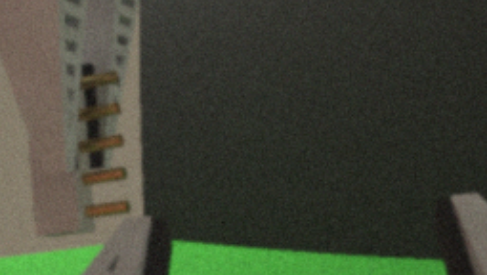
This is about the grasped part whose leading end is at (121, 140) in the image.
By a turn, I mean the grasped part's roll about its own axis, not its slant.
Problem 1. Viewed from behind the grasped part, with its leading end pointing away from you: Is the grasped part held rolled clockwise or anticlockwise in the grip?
Anticlockwise
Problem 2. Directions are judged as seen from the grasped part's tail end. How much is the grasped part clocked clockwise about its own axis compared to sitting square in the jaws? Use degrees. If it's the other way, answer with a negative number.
-10
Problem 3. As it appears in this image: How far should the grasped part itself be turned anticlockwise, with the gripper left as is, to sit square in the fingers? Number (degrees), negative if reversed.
10
